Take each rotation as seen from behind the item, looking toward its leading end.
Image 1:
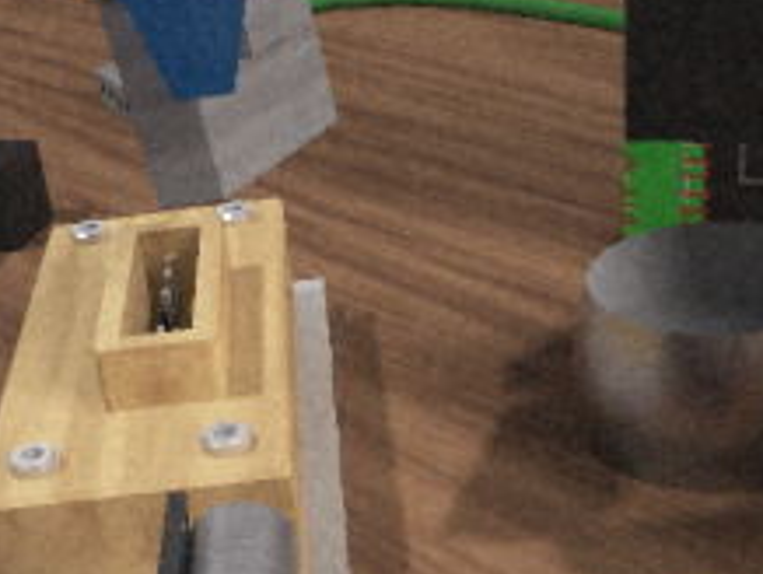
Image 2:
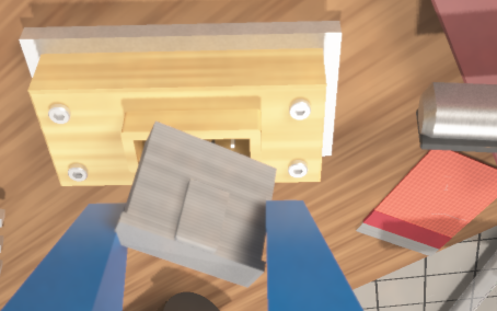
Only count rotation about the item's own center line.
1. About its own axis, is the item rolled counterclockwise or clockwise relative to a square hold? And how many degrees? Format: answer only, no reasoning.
24.8 deg clockwise
